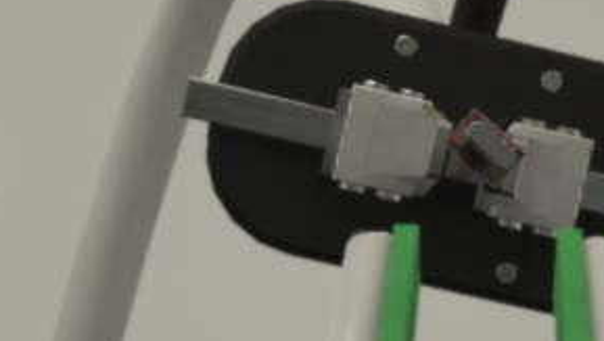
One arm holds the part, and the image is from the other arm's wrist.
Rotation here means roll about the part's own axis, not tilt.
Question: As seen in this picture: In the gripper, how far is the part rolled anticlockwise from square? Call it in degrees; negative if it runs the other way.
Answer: -29
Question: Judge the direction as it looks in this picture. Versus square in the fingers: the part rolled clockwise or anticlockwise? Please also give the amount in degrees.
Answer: Clockwise, 29°
